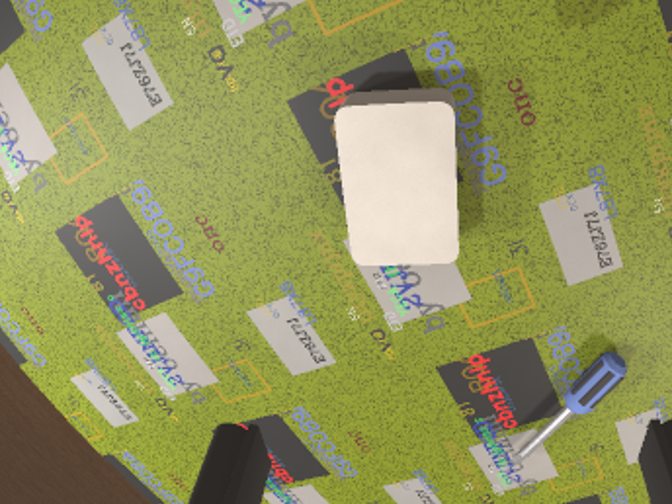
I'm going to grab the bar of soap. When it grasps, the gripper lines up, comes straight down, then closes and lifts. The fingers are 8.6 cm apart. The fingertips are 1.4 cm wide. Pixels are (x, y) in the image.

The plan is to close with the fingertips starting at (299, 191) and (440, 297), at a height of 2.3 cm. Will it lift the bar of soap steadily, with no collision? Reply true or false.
false
